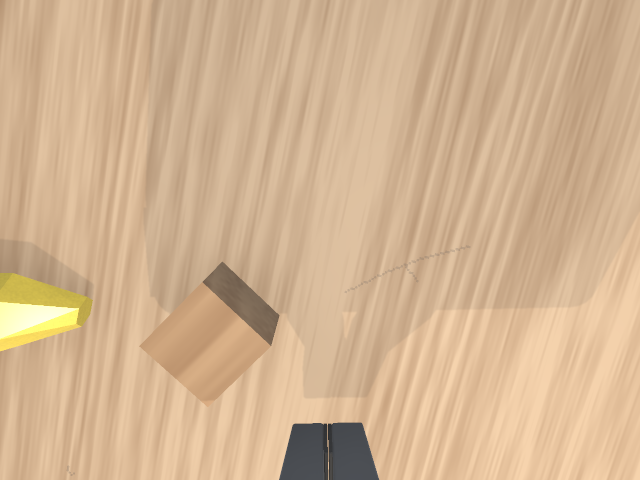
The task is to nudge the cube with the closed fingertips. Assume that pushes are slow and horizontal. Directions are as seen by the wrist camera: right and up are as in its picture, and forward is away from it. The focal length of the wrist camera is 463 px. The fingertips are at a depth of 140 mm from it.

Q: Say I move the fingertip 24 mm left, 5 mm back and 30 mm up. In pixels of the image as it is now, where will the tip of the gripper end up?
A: [247, 344]

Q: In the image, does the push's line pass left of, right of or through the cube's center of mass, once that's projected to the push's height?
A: Right of it

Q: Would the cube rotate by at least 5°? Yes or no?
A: Yes
